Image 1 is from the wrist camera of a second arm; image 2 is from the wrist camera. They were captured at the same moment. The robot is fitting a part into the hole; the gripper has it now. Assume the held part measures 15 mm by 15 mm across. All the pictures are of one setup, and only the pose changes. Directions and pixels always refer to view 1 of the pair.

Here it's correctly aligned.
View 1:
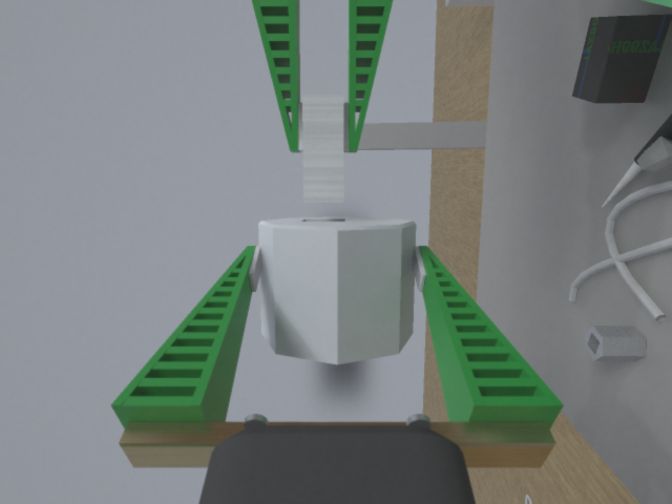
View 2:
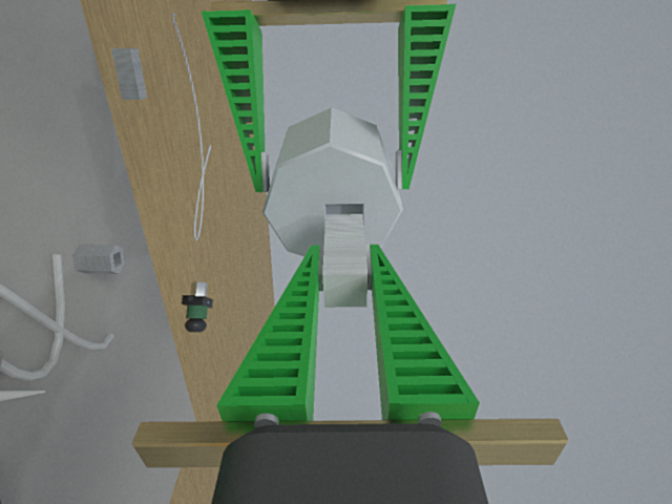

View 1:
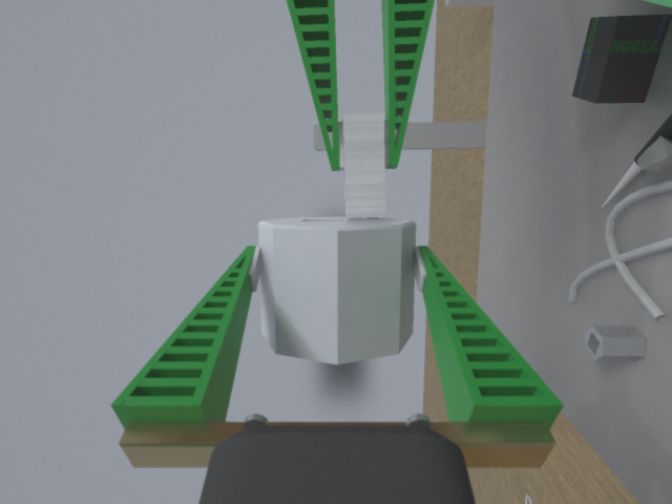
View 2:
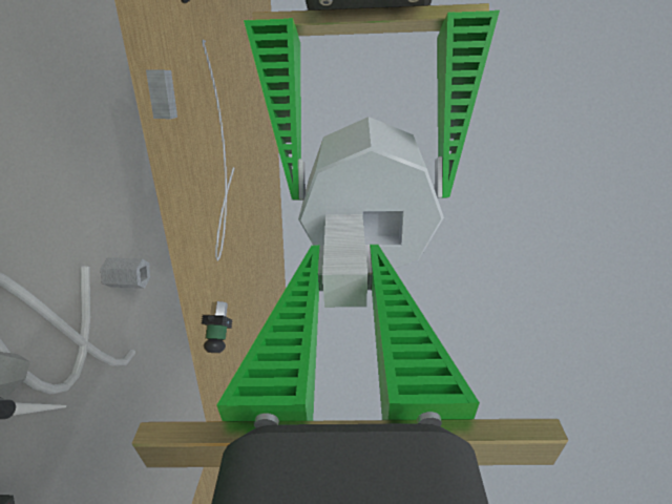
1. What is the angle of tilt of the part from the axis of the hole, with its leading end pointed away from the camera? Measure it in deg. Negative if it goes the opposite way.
-4
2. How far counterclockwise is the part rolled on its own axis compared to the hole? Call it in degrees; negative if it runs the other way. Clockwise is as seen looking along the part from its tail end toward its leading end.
-1
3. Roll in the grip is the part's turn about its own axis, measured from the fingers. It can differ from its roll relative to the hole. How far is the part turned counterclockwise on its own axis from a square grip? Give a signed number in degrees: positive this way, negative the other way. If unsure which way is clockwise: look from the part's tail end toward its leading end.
0
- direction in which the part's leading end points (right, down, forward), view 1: [0.03, 1.00, 0.08]
